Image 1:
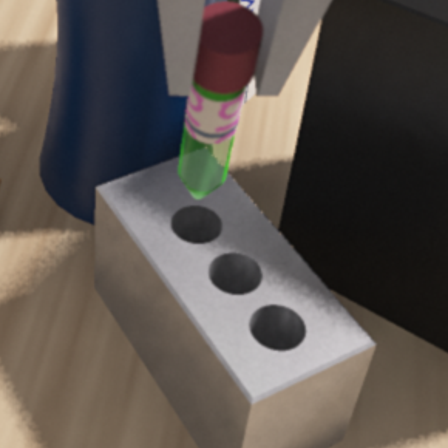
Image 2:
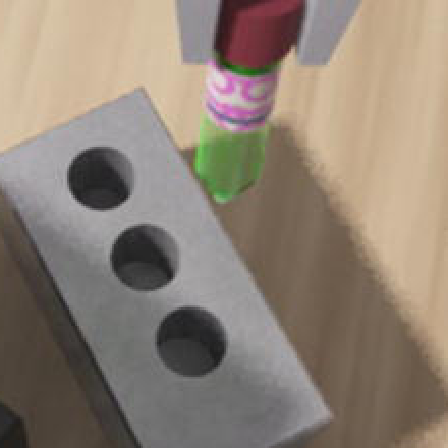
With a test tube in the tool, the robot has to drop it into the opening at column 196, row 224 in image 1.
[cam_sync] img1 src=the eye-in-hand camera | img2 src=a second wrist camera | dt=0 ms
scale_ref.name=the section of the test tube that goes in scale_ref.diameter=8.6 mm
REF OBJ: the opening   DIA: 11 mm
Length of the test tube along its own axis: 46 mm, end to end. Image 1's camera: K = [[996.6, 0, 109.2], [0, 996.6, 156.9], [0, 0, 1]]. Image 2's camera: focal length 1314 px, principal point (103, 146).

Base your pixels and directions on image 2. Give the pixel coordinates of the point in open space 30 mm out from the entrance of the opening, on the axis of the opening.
(210, 286)

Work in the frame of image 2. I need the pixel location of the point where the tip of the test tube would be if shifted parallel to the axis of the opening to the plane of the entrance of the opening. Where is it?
(206, 249)

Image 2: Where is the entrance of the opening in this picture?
(191, 341)

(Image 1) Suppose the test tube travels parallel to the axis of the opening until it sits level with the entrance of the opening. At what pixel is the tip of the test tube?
(188, 278)

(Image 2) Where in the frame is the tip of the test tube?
(222, 196)

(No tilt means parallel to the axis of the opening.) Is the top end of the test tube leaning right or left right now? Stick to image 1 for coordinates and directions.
Right

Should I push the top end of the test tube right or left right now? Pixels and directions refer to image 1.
Left

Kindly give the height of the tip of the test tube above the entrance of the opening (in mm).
24 mm

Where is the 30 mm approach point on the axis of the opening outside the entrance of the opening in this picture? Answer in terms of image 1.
(209, 118)

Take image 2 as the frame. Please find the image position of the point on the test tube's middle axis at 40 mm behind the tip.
(254, 13)

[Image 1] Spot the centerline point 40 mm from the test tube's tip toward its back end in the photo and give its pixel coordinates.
(223, 52)

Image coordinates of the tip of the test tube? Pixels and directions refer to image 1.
(198, 194)

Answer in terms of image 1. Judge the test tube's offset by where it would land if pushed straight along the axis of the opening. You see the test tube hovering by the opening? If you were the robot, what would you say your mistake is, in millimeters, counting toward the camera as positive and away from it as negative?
+15 mm

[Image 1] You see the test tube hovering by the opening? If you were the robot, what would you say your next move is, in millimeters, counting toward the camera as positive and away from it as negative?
-15 mm

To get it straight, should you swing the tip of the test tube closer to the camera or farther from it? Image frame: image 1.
closer

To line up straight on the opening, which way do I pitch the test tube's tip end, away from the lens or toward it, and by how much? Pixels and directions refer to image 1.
Toward the lens, 11°

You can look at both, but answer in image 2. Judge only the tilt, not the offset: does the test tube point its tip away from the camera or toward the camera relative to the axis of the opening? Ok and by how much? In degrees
Toward, 11 degrees

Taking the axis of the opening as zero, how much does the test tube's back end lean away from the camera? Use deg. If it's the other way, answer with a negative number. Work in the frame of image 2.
11

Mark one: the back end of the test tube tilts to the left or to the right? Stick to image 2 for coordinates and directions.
left

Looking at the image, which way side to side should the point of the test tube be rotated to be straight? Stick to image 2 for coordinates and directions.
Left
